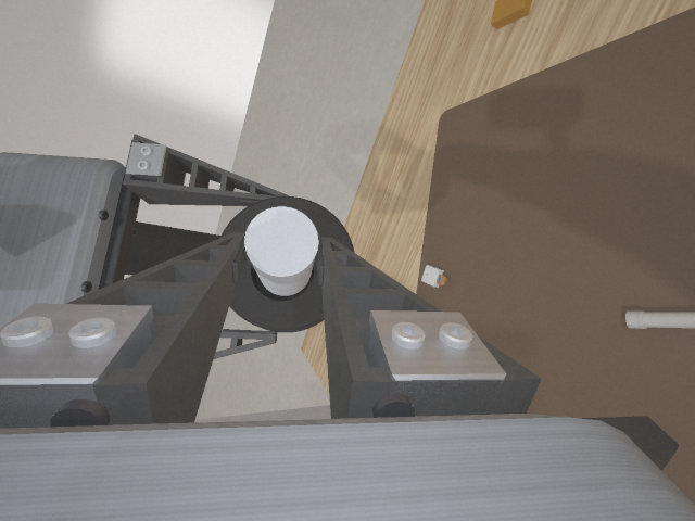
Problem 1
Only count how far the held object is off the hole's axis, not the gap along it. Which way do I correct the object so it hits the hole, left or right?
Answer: left

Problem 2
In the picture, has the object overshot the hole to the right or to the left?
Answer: It has overshot to the right.

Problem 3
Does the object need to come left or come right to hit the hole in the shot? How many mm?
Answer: Left, 1.2 mm
